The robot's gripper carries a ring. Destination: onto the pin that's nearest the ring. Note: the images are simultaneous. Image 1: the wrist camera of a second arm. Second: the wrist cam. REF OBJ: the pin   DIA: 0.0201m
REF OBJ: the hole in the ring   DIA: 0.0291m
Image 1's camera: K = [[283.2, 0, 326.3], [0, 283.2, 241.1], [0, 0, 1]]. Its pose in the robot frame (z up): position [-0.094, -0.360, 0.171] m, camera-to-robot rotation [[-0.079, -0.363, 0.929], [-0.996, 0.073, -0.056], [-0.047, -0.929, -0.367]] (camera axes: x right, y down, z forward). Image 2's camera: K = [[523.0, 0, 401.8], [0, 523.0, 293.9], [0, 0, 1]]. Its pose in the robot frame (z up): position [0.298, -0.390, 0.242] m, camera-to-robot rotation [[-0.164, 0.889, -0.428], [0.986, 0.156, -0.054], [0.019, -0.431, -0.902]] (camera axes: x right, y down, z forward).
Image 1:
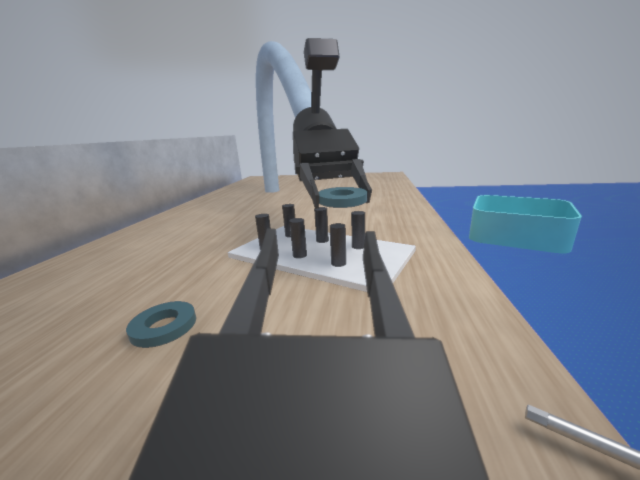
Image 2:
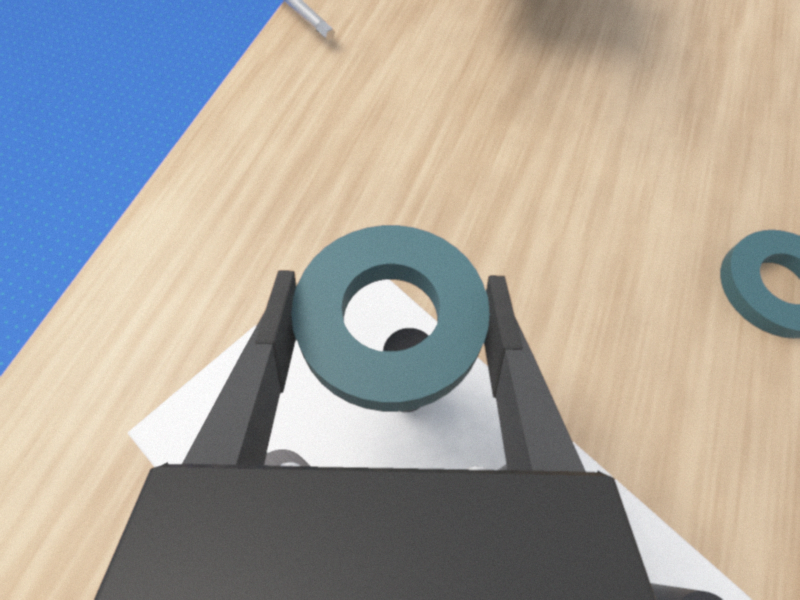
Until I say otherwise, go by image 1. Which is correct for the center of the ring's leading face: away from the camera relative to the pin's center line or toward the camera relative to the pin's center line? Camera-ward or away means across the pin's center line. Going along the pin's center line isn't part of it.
Away
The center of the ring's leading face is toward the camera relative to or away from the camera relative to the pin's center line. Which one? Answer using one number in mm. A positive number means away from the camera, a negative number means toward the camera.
1.8
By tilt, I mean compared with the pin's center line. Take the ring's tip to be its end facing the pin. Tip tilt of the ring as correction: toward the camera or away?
As correction, the tip should be tilted 2° toward the camera.
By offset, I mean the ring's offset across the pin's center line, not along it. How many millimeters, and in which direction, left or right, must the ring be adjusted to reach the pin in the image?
6.6 mm, left
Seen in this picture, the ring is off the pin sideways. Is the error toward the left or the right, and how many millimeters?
Toward the right, 6.6 mm
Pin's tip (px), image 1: (337, 225)
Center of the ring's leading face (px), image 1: (342, 200)
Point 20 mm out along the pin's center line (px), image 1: (336, 209)
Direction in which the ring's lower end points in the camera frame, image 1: [0.04, 0.91, 0.40]
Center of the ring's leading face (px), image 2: (390, 320)
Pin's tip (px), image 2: (409, 352)
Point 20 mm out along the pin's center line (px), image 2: (411, 332)
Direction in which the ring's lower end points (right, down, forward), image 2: [-0.02, 0.47, 0.88]
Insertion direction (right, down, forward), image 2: [-0.02, 0.43, 0.90]
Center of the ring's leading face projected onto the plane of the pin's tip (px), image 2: (390, 352)
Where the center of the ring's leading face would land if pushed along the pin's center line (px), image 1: (342, 224)
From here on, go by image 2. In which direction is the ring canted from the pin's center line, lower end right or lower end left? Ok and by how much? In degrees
0°
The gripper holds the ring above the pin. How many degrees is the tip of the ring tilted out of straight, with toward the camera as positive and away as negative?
+2°
